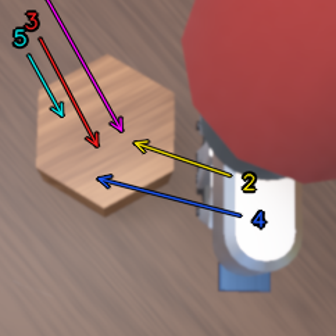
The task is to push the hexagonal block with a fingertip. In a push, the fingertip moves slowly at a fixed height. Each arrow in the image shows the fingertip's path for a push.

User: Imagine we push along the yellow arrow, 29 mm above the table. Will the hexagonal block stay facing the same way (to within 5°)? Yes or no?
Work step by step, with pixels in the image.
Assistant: The push goes from (230, 175) to (135, 143).
In the image, it goes mostly left.
The center of mass is at (106, 138). Projected to the push's height, it's at (105, 133).
The push's line passes through the center of mass.
Pushing left, through the center of mass, slides it with almost no turn.
Answer: Yes
